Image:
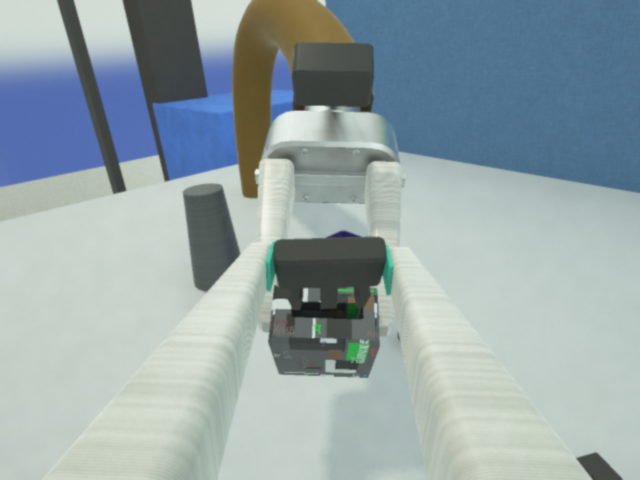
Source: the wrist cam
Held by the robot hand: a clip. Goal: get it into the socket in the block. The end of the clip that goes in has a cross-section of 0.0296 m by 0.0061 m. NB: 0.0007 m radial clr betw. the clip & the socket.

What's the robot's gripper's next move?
Turn the clip 4° clockwise, as seen from its tail end. Shift the clip 5.8 mm farther from the camera. Then slide it straight in.
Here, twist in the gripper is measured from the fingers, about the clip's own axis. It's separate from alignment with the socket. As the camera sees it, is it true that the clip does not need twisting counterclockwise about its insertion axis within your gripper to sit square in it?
Yes
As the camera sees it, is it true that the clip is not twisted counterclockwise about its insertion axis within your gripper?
No
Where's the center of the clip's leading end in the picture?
[328, 301]
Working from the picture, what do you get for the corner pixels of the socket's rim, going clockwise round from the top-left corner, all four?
[291, 300], [363, 303], [364, 319], [290, 317]
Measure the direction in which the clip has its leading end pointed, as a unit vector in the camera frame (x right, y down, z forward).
[0.00, 0.53, 0.85]
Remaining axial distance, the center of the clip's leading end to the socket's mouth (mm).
22.4 mm
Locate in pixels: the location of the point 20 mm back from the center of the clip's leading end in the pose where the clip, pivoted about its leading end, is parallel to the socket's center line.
[328, 276]
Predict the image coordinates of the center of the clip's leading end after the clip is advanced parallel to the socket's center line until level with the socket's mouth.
[327, 323]
